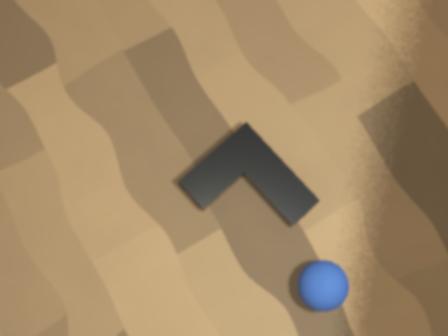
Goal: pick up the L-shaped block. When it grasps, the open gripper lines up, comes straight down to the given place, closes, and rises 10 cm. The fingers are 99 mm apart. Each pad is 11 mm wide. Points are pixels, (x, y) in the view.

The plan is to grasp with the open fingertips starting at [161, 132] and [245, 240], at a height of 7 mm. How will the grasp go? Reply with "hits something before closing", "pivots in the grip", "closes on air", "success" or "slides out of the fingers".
success
